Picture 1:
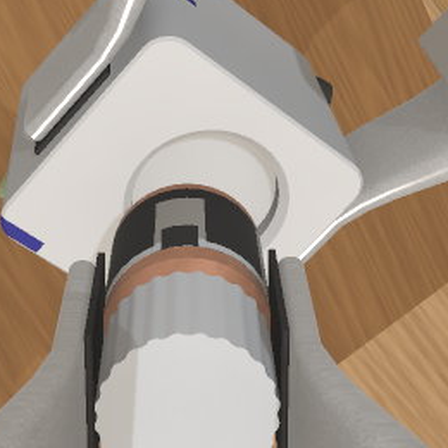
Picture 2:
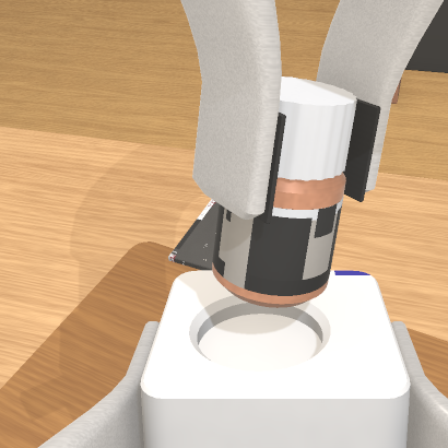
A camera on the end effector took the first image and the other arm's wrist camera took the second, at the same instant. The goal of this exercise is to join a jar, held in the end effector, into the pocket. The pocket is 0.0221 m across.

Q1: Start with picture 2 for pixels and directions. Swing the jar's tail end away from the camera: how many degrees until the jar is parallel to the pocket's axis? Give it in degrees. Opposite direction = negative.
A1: 2
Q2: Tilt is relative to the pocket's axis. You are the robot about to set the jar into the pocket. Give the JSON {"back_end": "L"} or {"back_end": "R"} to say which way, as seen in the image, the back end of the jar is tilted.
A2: {"back_end": "R"}
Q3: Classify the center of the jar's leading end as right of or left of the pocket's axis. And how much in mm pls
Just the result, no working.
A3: right, 2 mm
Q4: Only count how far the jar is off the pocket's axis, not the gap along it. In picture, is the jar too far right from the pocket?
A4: Yes
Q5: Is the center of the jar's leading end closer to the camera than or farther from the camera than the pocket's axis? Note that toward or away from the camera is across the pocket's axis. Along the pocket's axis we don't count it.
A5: farther
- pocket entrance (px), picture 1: (207, 204)
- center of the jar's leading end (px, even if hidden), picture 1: (186, 244)
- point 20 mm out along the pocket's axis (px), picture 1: (223, 291)
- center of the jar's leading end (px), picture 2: (268, 281)
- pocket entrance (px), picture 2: (260, 327)
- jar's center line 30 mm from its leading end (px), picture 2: (292, 121)
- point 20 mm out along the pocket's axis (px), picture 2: (259, 221)
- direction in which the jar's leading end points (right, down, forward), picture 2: [-0.13, 0.95, 0.28]
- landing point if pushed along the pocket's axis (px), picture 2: (268, 315)
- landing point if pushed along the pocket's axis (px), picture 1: (182, 216)
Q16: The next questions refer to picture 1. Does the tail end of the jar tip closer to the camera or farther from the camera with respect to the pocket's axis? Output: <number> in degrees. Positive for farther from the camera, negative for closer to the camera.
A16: -7
